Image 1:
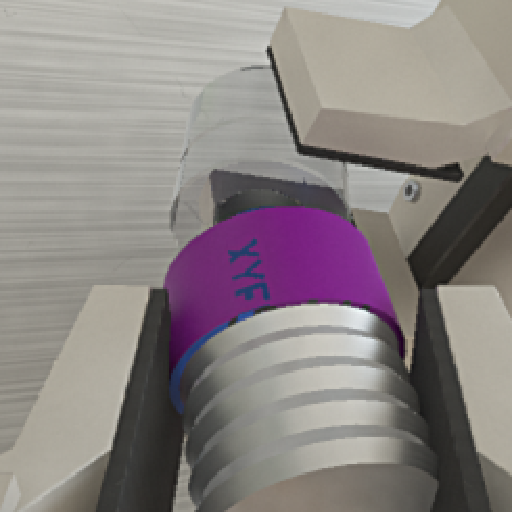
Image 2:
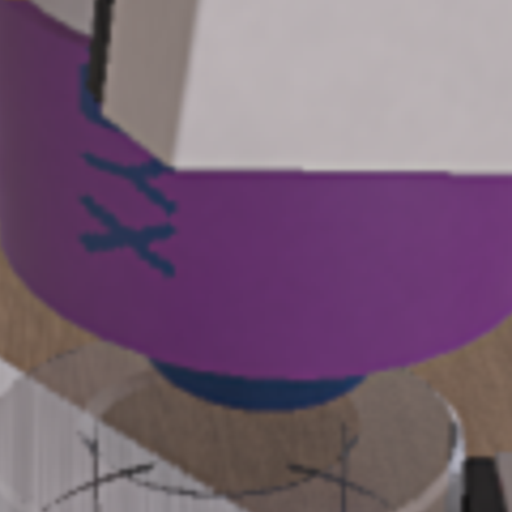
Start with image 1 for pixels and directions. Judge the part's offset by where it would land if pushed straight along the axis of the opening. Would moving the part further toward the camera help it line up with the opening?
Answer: No
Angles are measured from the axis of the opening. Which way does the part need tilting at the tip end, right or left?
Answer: Right
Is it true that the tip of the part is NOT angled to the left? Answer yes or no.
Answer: no
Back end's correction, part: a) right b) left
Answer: b
